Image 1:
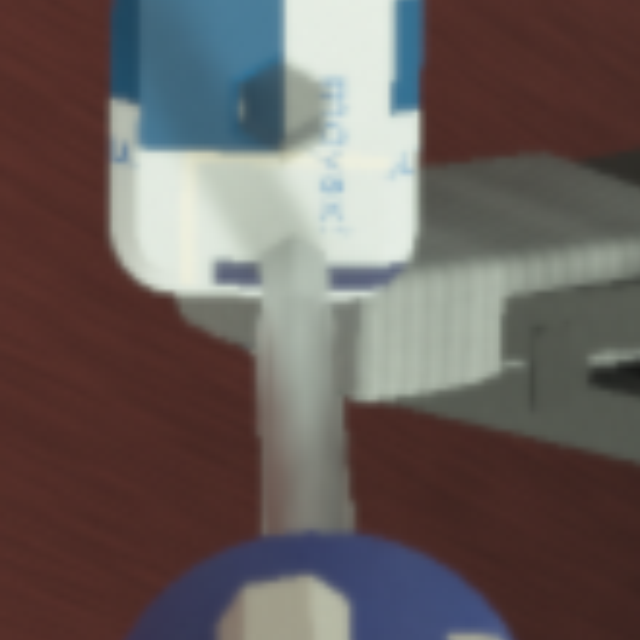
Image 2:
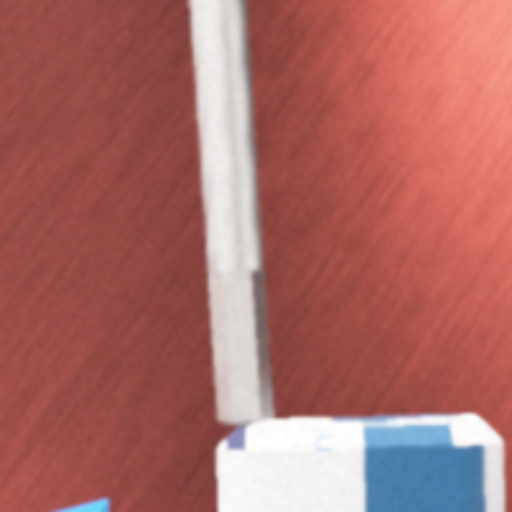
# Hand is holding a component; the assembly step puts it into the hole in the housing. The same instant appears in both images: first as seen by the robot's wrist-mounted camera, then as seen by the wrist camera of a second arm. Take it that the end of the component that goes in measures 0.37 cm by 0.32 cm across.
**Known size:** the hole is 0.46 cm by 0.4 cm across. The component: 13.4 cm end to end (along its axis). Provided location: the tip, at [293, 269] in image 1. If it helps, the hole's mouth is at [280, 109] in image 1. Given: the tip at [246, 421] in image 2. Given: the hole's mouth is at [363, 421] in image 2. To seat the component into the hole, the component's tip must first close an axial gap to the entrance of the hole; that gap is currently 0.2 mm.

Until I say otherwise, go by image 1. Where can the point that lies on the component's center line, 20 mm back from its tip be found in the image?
[300, 400]
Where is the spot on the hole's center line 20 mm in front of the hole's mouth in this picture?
[267, 213]
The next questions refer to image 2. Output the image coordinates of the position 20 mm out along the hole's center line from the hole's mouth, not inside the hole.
[354, 119]
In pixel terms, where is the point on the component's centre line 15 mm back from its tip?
[231, 194]
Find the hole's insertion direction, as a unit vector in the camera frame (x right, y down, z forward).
[0.03, 1.00, 0.08]
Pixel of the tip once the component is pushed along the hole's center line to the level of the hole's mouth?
[246, 425]
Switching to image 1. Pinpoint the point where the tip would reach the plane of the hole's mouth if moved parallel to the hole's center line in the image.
[293, 268]
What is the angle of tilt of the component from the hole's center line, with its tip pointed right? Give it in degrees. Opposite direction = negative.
-2
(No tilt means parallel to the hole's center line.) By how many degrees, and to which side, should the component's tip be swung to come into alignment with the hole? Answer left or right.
2 degrees, right
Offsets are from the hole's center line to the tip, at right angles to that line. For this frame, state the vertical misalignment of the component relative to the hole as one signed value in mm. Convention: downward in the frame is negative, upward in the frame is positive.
-8 mm
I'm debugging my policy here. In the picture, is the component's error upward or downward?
Downward
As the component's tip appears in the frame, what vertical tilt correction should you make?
Tip tilted down
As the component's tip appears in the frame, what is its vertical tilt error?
Tip tilted up
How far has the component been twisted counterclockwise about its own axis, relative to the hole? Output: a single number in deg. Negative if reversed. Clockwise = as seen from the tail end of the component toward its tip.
4
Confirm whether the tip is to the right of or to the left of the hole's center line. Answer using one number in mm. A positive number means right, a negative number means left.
0
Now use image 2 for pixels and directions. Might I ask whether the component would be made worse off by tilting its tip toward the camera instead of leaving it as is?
No
